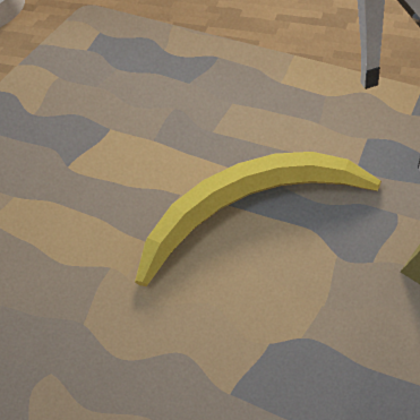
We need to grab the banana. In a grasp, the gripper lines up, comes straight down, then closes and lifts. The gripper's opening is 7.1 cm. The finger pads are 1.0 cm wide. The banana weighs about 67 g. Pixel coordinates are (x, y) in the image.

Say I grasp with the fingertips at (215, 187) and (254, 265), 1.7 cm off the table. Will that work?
No
